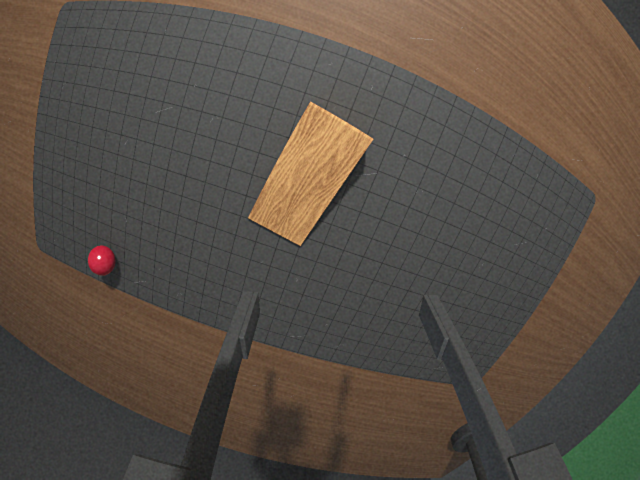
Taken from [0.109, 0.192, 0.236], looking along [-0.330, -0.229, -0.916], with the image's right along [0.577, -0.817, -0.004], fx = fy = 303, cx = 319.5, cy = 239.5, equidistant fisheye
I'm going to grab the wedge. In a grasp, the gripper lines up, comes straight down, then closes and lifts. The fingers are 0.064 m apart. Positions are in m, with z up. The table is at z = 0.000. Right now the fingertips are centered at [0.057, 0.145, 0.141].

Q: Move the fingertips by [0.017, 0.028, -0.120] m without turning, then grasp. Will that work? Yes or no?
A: No
